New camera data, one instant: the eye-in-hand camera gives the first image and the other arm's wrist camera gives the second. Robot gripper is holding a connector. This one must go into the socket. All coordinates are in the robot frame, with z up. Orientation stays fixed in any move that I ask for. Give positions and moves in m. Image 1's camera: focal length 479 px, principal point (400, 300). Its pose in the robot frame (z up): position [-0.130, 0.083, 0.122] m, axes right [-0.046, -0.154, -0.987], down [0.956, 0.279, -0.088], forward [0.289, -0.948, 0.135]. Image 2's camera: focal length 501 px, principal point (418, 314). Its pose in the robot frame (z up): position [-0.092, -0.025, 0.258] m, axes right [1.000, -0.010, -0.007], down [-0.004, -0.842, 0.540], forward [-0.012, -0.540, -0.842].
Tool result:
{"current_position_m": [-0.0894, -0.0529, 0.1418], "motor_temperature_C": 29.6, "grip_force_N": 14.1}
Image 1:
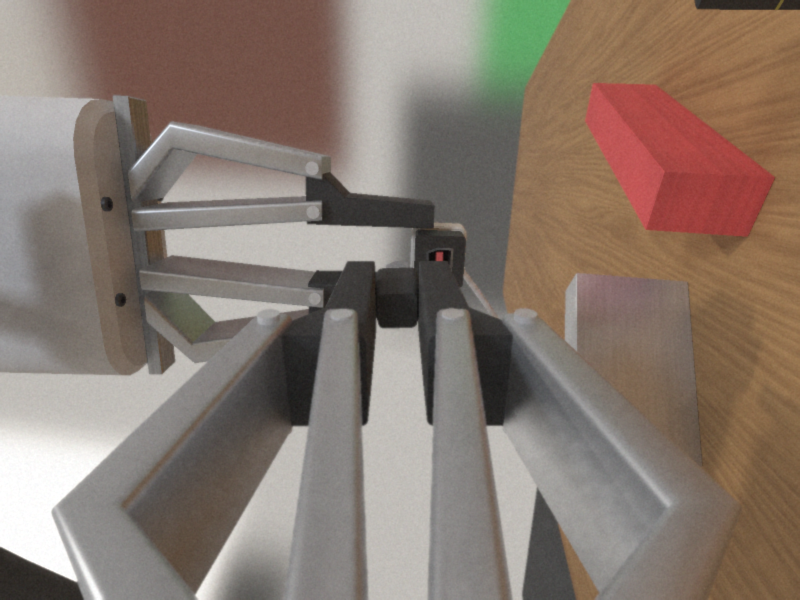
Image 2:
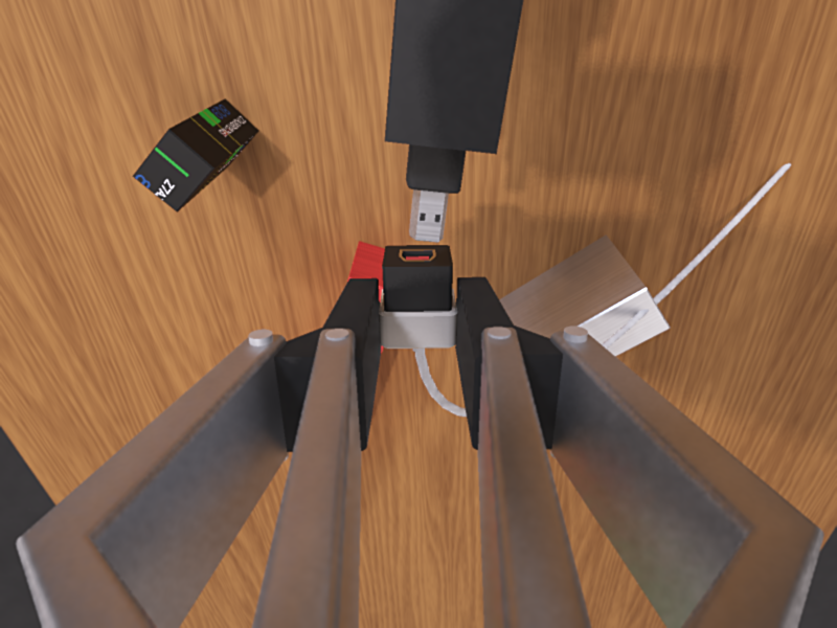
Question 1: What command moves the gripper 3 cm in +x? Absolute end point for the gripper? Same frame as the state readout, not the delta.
[-0.0594, -0.0529, 0.1418]
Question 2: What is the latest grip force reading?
14.1 N
